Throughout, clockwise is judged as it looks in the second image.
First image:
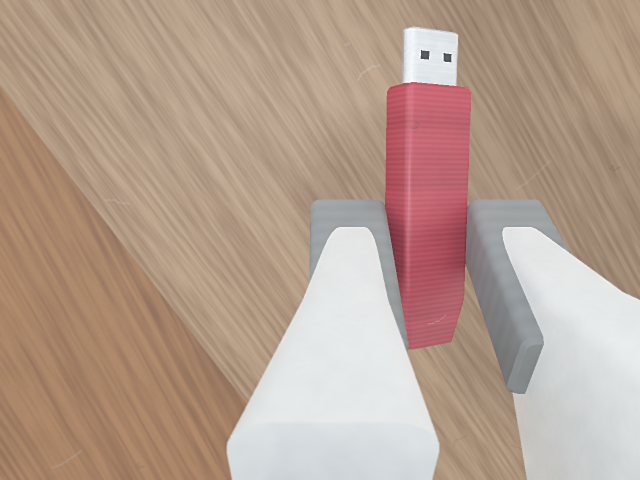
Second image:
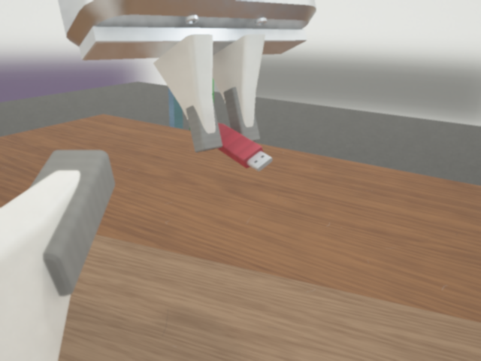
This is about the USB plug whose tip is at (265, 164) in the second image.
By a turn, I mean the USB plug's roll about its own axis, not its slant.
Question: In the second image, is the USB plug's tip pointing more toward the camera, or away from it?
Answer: Toward
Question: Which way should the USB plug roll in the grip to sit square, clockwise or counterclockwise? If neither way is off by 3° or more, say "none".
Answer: Clockwise
